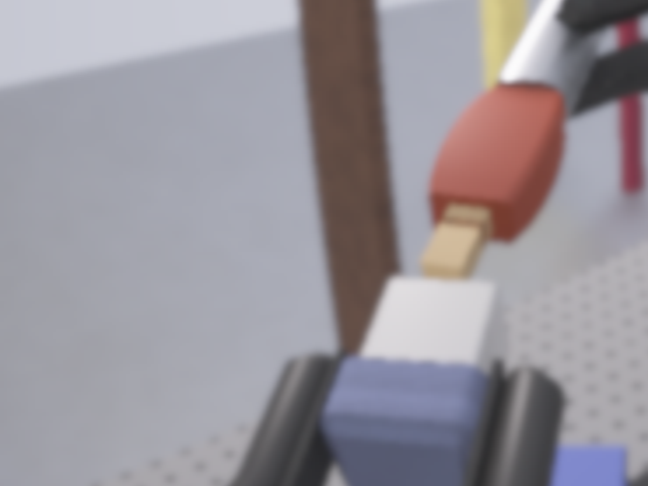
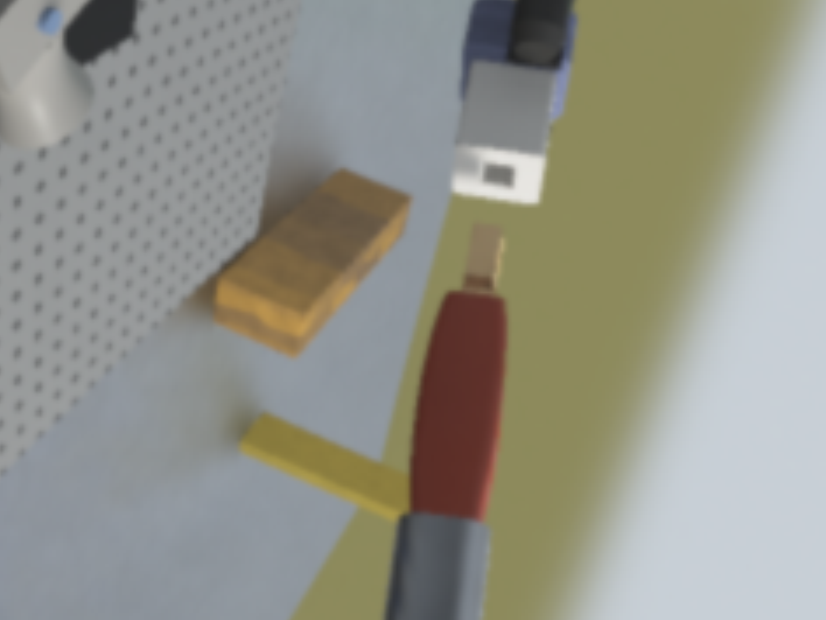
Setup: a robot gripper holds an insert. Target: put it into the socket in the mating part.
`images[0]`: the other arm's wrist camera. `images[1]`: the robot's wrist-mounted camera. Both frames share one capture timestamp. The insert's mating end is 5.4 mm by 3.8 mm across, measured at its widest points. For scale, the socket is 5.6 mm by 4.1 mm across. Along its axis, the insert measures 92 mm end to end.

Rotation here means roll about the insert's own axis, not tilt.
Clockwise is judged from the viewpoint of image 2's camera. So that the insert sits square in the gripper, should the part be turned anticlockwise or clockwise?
Anticlockwise
